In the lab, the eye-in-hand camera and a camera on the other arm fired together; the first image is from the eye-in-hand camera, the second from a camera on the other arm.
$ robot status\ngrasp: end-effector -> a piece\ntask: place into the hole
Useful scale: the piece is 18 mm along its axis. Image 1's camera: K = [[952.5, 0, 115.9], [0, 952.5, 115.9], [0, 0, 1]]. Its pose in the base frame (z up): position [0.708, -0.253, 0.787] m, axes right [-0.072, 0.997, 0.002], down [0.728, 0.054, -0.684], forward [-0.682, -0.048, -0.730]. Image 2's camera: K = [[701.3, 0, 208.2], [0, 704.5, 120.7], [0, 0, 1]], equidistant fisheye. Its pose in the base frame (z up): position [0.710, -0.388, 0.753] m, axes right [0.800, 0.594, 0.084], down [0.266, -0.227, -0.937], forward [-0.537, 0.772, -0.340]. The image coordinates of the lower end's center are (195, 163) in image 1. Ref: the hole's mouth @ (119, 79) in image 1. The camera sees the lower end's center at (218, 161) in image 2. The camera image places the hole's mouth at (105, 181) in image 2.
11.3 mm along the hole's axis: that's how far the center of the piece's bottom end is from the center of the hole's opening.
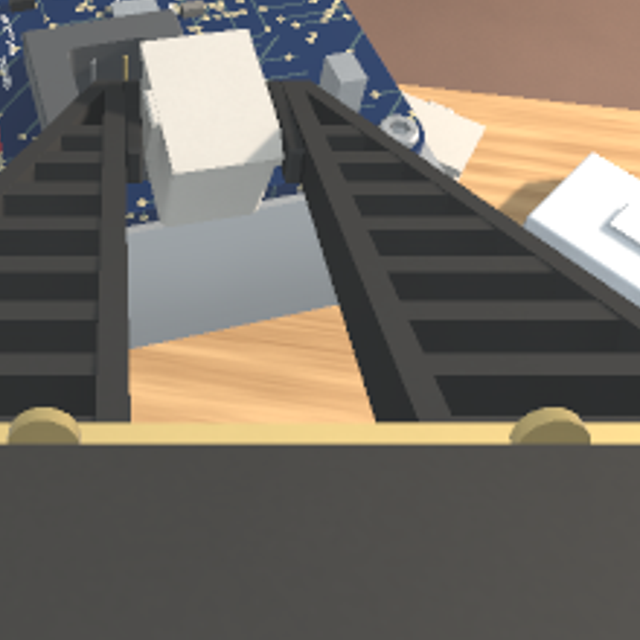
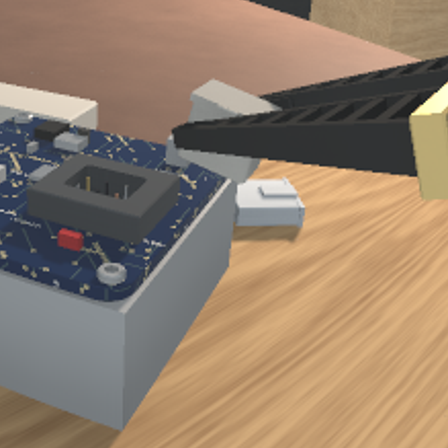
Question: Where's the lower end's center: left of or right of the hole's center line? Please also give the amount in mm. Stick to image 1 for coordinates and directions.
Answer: 13 mm right
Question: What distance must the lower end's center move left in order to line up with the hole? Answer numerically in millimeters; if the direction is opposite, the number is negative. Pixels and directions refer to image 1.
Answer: 13
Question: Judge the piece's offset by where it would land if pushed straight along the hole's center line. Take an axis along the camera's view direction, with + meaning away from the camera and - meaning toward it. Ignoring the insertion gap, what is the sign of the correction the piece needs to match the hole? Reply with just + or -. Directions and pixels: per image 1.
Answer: +
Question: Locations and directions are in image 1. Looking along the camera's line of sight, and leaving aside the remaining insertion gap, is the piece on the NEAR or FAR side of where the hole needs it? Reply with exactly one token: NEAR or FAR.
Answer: NEAR
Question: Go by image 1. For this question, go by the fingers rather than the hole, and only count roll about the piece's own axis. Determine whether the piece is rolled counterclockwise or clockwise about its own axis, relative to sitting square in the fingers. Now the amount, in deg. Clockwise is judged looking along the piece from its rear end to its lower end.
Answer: 11 degrees counterclockwise
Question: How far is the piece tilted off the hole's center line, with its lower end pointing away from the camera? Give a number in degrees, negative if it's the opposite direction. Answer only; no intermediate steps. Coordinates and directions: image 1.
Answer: 11
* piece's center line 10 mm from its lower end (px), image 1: (204, 128)
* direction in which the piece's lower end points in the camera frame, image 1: [-0.05, 0.53, 0.85]
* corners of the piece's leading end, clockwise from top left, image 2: (176, 155), (197, 138), (259, 166), (242, 185)
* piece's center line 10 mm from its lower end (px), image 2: (229, 127)
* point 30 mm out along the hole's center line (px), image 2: (109, 76)
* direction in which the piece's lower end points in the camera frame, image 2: [-0.28, 0.88, 0.39]
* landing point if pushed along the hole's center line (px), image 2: (215, 200)
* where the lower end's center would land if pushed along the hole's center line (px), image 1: (191, 211)
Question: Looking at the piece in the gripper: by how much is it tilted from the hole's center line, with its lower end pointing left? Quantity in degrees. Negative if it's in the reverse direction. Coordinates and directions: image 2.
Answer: 11
